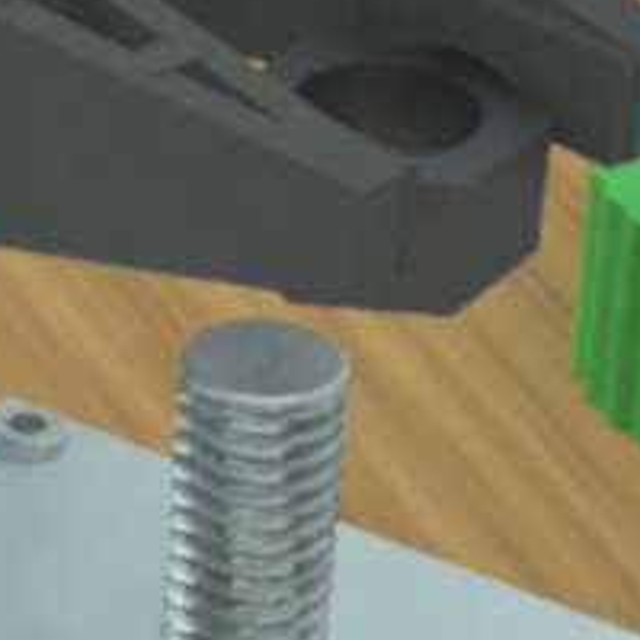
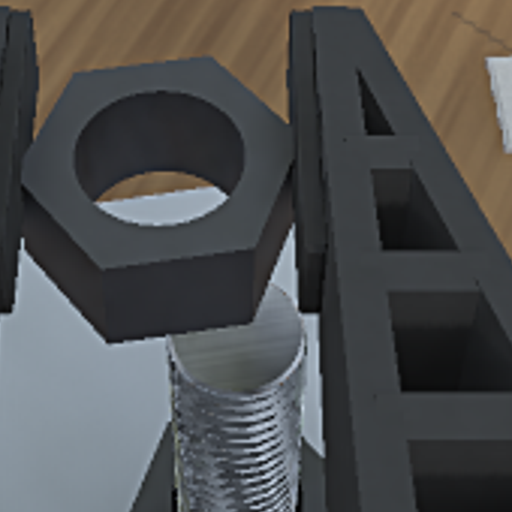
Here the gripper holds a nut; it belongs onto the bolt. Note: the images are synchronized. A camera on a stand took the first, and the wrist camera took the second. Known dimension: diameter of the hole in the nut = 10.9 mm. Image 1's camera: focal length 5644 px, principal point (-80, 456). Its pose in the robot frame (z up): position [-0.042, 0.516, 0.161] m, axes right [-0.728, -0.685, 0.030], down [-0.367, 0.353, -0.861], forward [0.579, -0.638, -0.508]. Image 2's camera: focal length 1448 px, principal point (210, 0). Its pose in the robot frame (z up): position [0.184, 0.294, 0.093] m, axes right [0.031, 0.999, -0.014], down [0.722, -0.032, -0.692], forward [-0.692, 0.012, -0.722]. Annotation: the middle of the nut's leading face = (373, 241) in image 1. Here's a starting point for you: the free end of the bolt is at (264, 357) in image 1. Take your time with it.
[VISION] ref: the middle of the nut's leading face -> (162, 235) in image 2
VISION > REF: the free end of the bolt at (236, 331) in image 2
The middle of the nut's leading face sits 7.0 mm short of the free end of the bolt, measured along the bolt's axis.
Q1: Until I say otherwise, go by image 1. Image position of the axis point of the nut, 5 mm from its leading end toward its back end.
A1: (381, 164)

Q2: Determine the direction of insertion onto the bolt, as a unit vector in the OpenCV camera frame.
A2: [-0.03, 0.86, 0.51]

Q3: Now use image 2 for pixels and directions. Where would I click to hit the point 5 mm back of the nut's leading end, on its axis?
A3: (160, 189)

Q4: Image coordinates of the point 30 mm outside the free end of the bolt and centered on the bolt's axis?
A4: (236, 41)

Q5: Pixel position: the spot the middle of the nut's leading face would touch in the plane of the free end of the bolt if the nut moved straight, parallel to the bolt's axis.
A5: (166, 291)

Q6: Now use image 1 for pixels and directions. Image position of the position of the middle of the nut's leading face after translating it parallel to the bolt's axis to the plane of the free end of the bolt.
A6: (365, 349)

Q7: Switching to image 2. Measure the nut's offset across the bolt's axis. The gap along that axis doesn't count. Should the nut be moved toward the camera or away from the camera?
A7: toward the camera

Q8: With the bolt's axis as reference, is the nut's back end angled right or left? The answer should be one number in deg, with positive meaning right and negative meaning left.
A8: 1

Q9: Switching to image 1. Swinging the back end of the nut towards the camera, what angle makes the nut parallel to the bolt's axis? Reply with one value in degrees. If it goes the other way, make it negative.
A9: -2

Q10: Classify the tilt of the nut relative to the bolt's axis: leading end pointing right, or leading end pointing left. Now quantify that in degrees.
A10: 1° left
